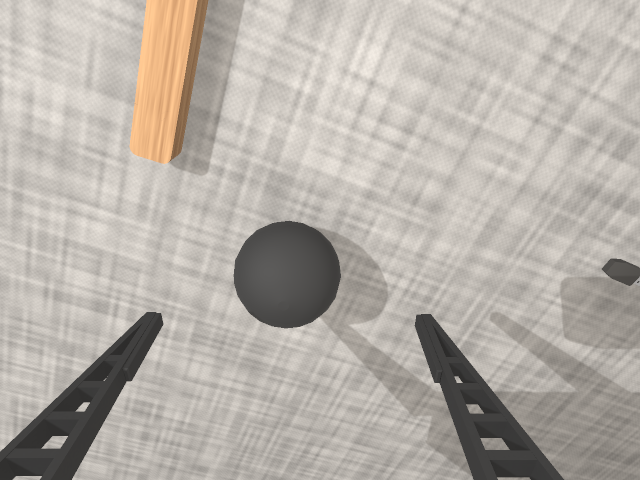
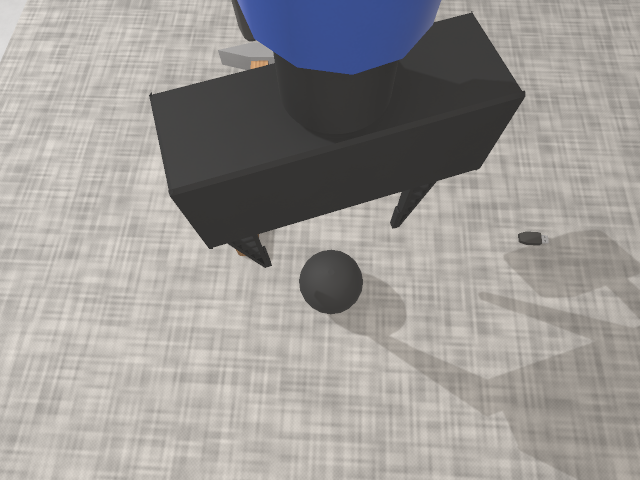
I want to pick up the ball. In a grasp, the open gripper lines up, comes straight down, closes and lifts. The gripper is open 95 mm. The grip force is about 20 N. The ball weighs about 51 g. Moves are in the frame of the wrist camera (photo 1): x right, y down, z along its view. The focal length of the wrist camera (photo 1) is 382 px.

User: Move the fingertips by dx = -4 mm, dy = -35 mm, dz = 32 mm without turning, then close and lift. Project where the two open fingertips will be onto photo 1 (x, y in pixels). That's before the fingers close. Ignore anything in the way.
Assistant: (182, 227) and (389, 229)

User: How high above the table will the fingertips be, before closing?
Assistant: 36 mm

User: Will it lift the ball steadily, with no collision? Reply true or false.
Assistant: false
